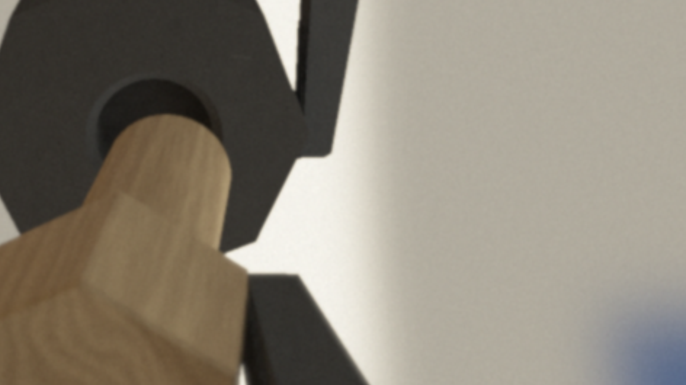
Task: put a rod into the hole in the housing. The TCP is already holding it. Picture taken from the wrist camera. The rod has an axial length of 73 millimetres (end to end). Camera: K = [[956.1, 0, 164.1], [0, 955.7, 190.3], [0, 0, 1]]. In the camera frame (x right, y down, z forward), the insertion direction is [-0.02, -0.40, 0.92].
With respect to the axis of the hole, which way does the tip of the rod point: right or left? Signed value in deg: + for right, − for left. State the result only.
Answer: 8.8
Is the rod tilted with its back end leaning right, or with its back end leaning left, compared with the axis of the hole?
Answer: Left
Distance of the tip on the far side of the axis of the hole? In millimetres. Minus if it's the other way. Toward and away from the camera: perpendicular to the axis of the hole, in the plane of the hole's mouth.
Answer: -5.0
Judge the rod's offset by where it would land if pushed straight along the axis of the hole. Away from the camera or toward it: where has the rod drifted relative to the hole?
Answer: Toward it
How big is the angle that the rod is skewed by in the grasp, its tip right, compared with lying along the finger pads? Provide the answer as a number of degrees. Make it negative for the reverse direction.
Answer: 8.8
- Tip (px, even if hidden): (169,169)
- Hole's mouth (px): (154,138)
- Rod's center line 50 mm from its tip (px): (119,319)
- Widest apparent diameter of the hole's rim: 118 px
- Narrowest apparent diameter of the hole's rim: 110 px
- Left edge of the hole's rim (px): (95,141)
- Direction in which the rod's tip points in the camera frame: [0.13, -0.40, 0.91]
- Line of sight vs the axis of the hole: 20.3 degrees
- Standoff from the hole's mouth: 29.4 mm
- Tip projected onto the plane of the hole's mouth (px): (165,114)
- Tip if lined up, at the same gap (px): (156,196)
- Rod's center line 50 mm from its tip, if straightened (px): (180,320)
